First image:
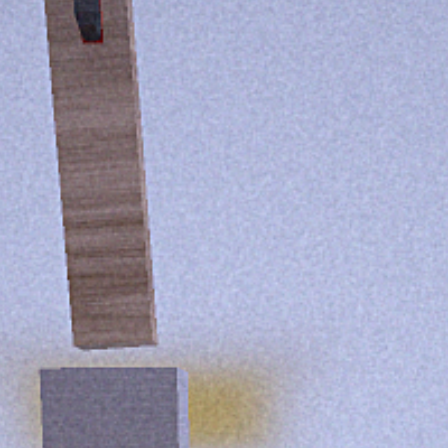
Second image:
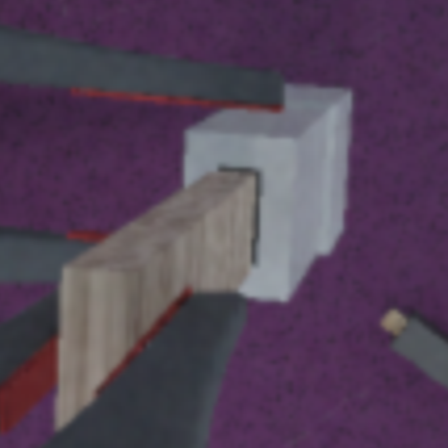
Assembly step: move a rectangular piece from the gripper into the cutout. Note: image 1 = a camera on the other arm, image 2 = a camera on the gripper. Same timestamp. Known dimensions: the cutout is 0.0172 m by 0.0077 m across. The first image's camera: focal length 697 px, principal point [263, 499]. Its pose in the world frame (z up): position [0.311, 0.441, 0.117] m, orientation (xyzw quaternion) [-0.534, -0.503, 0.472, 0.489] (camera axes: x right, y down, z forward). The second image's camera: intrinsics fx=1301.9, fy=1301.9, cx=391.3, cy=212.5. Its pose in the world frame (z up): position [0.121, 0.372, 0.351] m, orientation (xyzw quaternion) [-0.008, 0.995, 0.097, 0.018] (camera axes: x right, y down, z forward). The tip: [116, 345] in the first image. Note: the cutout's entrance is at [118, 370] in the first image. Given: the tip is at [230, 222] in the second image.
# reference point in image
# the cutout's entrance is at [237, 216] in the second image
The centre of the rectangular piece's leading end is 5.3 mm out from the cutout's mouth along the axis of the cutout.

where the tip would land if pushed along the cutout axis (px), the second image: [237, 216]
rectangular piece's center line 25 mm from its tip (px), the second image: [204, 247]

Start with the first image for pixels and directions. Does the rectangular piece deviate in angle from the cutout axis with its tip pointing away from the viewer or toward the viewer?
toward

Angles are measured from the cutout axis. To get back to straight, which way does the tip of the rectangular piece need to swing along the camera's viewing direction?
Away from the camera

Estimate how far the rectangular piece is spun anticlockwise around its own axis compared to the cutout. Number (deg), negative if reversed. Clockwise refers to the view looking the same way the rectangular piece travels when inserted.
0
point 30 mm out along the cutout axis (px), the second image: [196, 256]
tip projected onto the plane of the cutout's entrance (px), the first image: [117, 370]
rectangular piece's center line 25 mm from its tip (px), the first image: [107, 227]
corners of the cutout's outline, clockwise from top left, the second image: [217, 165], [262, 169], [257, 267], [212, 263]
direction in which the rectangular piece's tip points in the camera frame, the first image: [0.07, 1.00, 0.07]

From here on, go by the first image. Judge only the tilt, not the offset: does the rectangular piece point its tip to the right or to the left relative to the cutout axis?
right
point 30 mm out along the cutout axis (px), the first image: [113, 227]

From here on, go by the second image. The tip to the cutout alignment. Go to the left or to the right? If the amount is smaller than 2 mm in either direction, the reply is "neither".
neither
